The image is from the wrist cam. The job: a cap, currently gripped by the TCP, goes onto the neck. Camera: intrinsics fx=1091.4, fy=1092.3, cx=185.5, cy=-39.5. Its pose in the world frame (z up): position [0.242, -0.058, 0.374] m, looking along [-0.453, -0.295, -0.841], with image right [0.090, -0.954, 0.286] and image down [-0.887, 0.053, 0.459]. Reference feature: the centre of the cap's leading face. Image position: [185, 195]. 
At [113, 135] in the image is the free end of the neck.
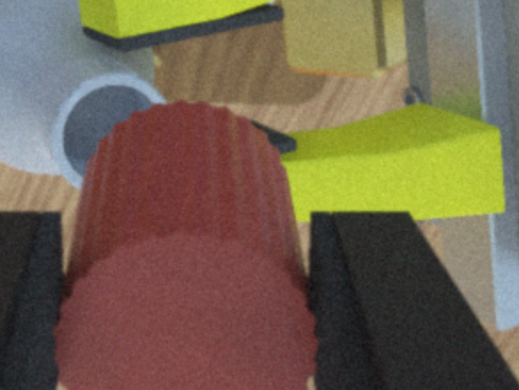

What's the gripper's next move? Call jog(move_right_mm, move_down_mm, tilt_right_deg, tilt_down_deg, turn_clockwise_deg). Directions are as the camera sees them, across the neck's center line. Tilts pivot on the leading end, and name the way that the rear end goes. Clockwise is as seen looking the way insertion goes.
jog(0.0, 1.9, 17, -10, 0)
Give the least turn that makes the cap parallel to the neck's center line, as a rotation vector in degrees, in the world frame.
[16, 10, -6]
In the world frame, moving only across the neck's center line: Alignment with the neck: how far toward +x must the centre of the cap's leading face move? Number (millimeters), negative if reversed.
-1.7
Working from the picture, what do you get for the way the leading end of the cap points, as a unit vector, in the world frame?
[-0.18, -0.30, -0.94]
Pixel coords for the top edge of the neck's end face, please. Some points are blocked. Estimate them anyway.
[112, 73]
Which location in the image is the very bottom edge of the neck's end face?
[113, 196]
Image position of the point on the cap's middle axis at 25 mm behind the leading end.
[185, 348]
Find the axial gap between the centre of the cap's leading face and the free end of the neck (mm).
31.6 mm
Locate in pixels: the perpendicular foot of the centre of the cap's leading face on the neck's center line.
[186, 213]
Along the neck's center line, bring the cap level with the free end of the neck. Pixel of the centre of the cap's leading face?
[112, 121]
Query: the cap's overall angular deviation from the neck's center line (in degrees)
20°
